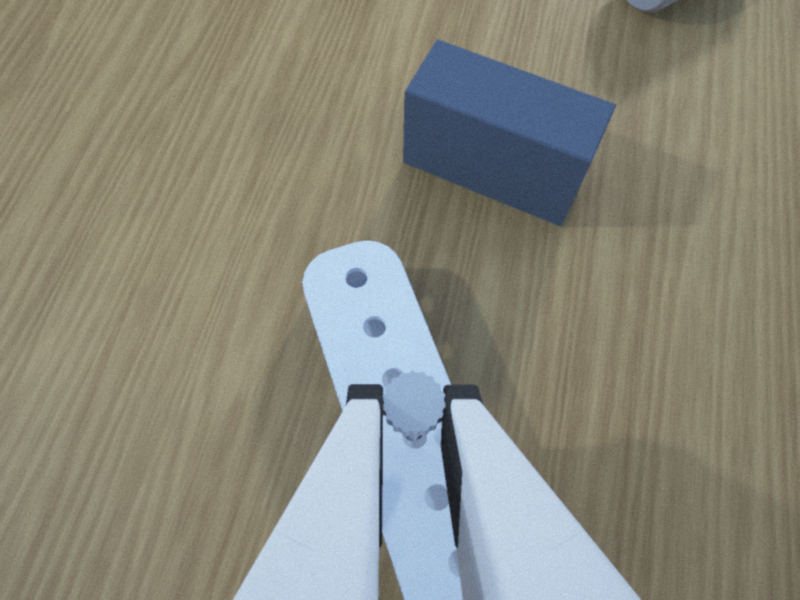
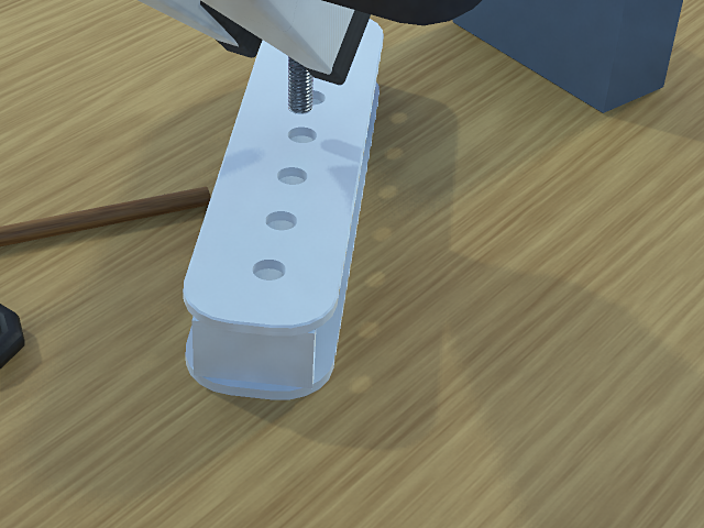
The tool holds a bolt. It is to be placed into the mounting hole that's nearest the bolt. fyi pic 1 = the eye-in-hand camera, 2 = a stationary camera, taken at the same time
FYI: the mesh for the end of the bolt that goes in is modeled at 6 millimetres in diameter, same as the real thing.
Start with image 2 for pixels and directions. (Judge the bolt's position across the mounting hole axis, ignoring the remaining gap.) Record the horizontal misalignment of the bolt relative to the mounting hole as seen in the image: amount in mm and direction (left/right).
0.6 mm left
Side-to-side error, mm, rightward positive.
-0.6 mm
